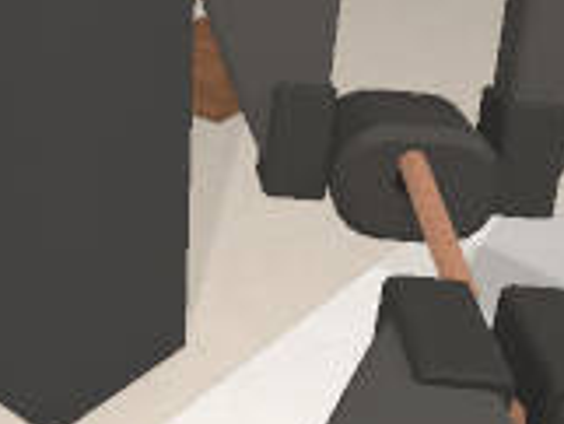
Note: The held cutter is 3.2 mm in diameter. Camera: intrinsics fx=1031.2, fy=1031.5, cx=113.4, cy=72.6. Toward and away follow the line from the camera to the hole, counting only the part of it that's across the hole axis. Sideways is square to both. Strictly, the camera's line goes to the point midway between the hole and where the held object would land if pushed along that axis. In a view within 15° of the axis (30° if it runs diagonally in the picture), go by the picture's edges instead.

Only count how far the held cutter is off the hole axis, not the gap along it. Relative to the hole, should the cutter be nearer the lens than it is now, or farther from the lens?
Farther
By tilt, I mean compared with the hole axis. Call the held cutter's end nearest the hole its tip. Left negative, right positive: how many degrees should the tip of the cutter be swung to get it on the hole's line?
-6°
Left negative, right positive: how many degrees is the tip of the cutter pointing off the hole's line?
6°
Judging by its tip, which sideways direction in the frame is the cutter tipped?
Right
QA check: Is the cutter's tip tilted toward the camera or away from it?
The tip is tilted 10° toward the camera.
